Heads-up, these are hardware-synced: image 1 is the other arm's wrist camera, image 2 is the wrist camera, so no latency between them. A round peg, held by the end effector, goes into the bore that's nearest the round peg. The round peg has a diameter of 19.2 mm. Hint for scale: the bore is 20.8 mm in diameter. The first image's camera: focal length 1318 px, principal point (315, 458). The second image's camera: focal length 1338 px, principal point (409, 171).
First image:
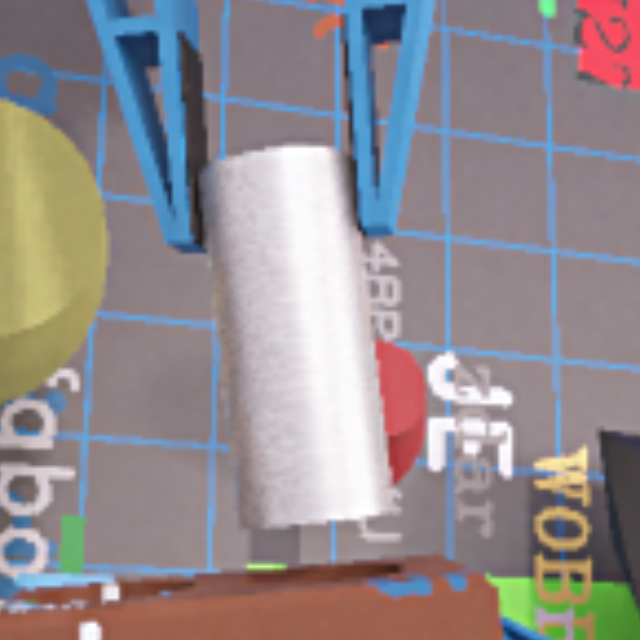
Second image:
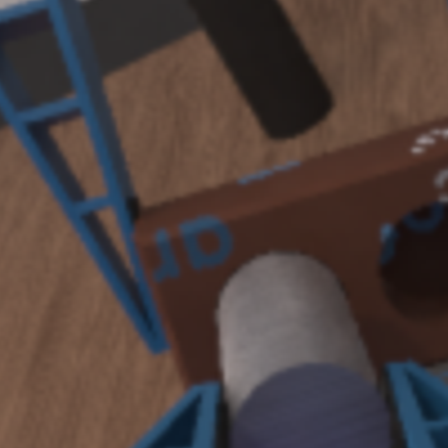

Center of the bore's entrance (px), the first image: (323, 574)
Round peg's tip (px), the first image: (317, 520)
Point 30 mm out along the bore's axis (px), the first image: (304, 333)
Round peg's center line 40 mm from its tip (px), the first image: (278, 198)
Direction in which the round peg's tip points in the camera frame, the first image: [0.12, 0.99, -0.03]
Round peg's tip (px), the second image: (282, 313)
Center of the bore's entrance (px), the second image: (283, 315)
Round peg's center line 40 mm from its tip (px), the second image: (309, 425)
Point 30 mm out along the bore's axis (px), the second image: (290, 386)
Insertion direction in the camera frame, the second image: [-0.12, -0.21, 0.97]
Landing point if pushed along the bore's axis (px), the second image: (281, 299)
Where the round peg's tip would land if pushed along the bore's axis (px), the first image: (321, 576)
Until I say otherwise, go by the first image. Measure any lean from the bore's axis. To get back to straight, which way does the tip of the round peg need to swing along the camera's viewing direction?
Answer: Away from the camera
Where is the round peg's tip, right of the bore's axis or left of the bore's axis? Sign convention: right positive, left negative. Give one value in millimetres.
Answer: 0
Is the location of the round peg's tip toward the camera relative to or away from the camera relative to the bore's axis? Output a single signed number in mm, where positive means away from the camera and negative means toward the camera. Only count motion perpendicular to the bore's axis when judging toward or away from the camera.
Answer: -3
